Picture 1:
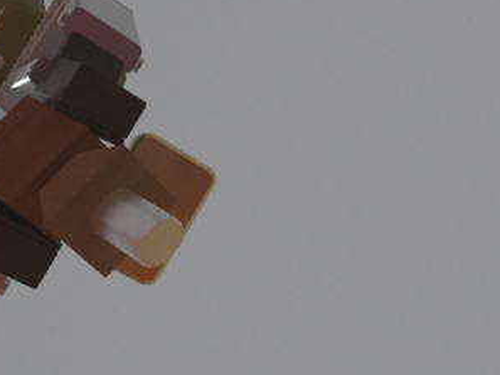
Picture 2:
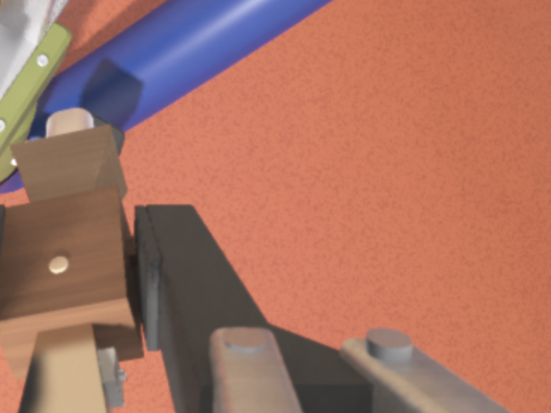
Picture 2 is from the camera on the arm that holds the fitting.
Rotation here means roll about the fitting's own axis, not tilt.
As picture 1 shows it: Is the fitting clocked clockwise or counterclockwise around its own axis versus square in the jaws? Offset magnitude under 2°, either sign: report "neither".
clockwise

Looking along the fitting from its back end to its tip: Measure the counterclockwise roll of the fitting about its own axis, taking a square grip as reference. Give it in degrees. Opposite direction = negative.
14
